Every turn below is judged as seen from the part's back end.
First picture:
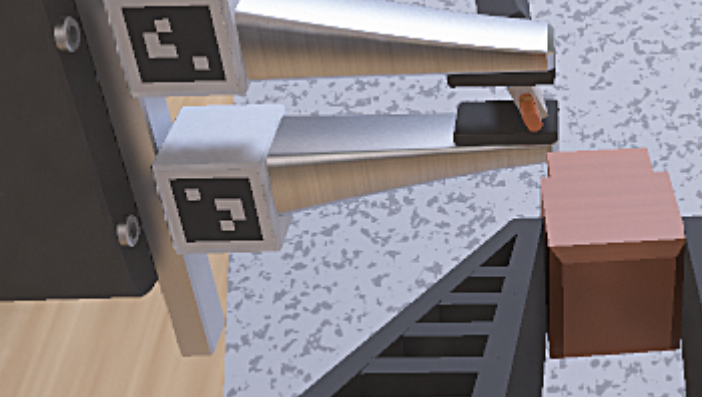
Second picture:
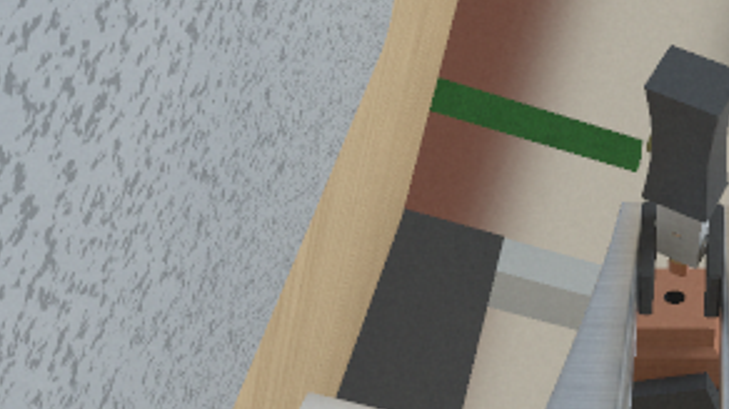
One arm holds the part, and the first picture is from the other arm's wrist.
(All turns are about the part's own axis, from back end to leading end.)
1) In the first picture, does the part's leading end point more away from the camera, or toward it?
Toward
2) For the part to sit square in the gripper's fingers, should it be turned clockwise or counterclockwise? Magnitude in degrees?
23 degrees counterclockwise
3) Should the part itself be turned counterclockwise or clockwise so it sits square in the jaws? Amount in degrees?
23 degrees counterclockwise
